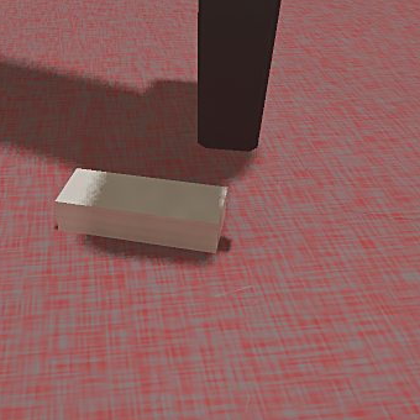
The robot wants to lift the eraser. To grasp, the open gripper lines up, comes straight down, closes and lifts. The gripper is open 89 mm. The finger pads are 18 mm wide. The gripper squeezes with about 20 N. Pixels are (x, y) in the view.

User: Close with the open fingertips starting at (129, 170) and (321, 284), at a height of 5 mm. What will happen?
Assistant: It slips out as the fingers close.
